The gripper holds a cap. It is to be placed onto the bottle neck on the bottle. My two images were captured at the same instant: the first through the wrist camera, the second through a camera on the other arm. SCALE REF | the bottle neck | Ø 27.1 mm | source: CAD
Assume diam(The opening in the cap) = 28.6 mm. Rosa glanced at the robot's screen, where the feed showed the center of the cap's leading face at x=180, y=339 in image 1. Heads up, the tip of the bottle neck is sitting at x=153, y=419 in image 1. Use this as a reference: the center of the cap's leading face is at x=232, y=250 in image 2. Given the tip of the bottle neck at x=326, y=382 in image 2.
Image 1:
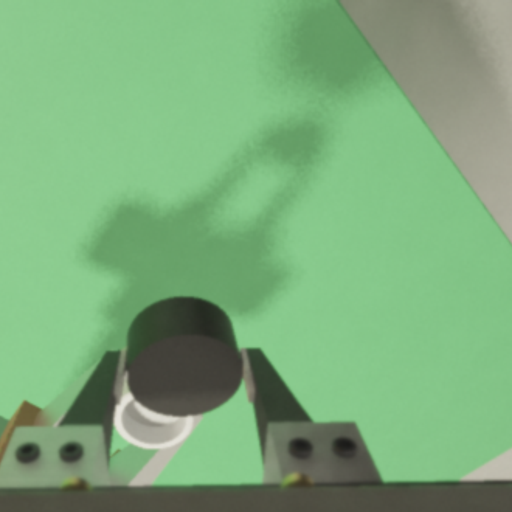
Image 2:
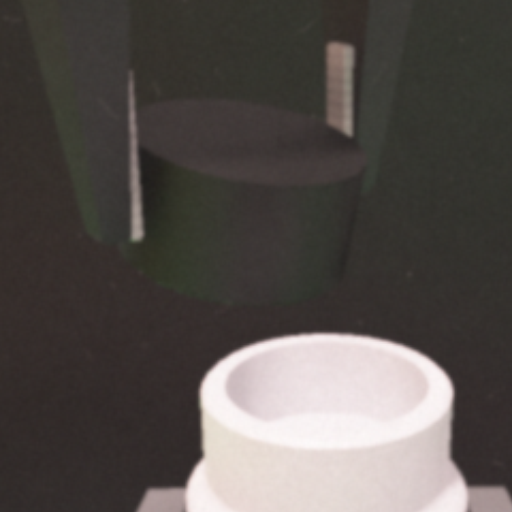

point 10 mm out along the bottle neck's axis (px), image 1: x=152, y=439
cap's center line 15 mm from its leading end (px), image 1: x=185, y=376
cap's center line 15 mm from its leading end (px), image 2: x=247, y=147
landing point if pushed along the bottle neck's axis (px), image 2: x=233, y=280
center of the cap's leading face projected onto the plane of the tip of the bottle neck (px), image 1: x=180, y=332
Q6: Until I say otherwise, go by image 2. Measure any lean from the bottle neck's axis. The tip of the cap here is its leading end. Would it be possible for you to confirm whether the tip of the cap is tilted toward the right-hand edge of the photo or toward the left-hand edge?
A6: It is tilted toward the left-hand edge.
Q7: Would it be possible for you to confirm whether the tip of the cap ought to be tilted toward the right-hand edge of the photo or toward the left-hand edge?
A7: It ought to be tilted toward the right-hand edge.
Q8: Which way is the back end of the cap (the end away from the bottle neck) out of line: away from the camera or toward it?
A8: Toward it
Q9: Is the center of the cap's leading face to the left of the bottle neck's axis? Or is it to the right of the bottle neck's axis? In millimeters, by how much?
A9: left, 11.0 mm
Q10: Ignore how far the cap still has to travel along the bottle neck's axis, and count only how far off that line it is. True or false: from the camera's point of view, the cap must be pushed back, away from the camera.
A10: False
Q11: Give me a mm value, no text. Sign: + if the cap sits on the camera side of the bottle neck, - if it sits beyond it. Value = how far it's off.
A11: -33.1
